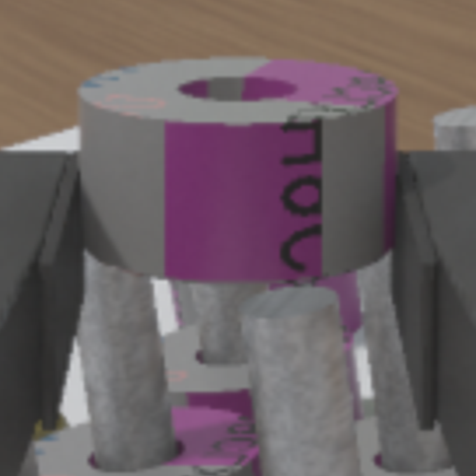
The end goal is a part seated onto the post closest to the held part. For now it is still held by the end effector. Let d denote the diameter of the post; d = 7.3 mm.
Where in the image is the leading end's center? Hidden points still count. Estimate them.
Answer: (238, 242)
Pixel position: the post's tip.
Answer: (288, 301)
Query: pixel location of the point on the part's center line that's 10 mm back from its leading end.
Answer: (238, 105)
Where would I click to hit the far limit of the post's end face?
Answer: (285, 287)
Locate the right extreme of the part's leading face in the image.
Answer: (395, 240)
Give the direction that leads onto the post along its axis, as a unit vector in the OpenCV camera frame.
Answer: [0.14, 0.98, 0.17]
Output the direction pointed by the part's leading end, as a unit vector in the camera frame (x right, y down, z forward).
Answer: [0.00, 0.99, 0.16]
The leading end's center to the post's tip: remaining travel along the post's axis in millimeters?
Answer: 5.6 mm
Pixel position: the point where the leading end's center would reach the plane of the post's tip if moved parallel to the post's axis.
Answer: (248, 316)
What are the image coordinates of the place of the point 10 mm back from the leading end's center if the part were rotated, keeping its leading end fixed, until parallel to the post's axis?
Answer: (218, 106)
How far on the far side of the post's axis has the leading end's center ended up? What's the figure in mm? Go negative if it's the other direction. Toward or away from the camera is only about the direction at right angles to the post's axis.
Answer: -2.1
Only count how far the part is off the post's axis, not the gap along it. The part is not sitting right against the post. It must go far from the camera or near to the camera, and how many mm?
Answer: Far from the camera, by 2.1 mm.
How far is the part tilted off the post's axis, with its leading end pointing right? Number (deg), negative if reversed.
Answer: -8
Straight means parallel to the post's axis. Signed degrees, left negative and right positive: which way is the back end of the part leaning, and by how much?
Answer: +8°
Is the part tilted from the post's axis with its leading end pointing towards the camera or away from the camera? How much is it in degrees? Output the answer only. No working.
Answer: 0°
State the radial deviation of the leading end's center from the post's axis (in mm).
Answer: 3.6
